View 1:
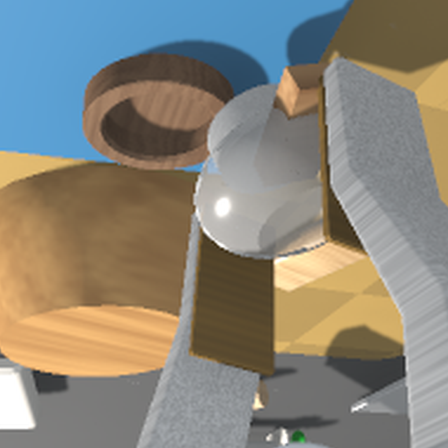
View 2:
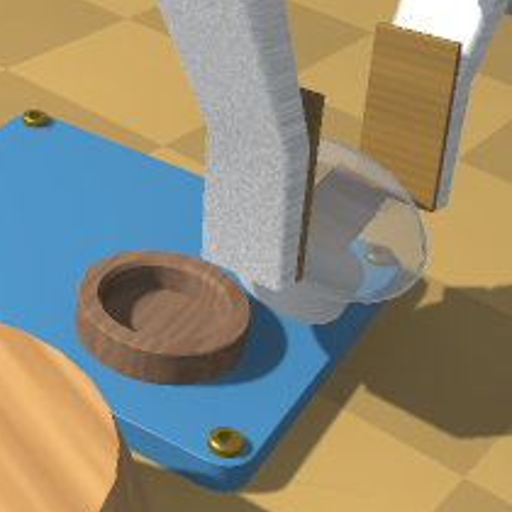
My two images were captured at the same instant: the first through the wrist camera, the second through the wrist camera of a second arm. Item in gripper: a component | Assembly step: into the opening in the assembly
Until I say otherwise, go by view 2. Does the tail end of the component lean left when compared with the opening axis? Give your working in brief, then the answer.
Leading end at [283, 283]
20 mm back along its center line: [334, 207]
If it were straight, that would be at [303, 199]
The difference has a component of 33.0 px right
At about 5.29 px/mm, that's 33.0 / 5.29 = 6.2 mm
Its tail end leans asin(6.2 / 20) = 18° that way, so its leading end points left
Answer: no
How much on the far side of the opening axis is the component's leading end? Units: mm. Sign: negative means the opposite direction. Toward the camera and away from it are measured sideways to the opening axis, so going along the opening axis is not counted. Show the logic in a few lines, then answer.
View 2: leading end at [283, 283], opening at [164, 298]
View 1: leading end at [258, 123], opening at [160, 129]
Let g be the gap along the axis, d the offset away from view 2's camera, and s the offset to the right in view 2
s ≈ 22.6 mm
In view 2 it looks 7.3 mm out along the axis: 0.81 g + 0.58 d - 0.03 s = 7.3
In view 1 it looks -1.5 mm out along the axis: 0.81 g - 0.58 d - 0.08 s = -1.5
Solving: g = 5.1 mm, d = 6.6 mm
Answer: 6.6
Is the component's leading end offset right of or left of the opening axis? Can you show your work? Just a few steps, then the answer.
Leading end at [283, 283], opening at [164, 298]
Gap along the axis ≈ 5.1 mm
Pushed straight in, it lands at [279, 303]
Its miss has a component of 113.0 px right
Scale that way ≈ 5.01 px/mm
Offset = 113.0 / 5.01 = 22.6 mm
Answer: right
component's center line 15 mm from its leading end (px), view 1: [285, 173]
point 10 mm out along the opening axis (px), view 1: [160, 166]
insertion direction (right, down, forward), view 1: [-0.09, -0.82, 0.56]
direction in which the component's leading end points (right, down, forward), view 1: [-0.40, -0.72, 0.57]
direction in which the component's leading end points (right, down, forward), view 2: [-0.40, 0.78, 0.48]
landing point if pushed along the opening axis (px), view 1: [257, 104]
